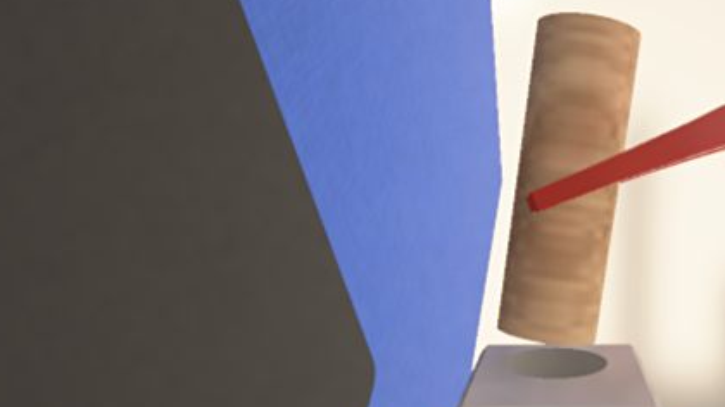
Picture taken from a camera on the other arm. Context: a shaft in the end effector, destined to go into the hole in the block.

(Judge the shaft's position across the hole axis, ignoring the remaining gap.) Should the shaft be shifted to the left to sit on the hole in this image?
No

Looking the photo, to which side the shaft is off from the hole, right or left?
Left

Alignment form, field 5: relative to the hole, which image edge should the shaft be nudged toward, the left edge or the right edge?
Right edge

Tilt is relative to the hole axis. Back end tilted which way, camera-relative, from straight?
Away from the camera.

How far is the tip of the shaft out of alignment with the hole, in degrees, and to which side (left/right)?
8.1 degrees, left

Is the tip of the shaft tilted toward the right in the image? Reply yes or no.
no

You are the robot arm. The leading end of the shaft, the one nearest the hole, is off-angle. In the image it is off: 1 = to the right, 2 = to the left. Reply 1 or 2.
2
